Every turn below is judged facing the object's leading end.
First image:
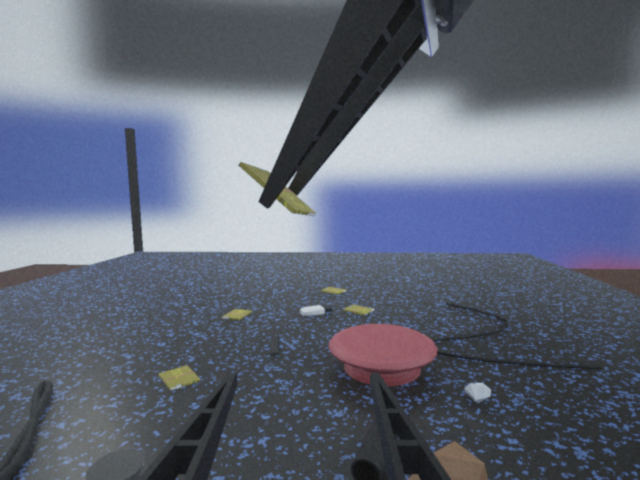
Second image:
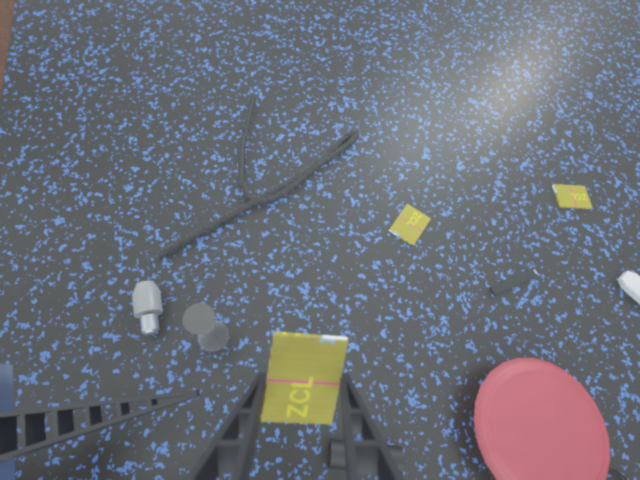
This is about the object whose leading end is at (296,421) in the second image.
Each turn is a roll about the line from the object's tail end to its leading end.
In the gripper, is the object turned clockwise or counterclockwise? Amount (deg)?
clockwise, 8.4 degrees
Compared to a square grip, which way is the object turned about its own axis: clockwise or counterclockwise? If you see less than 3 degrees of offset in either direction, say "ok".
clockwise
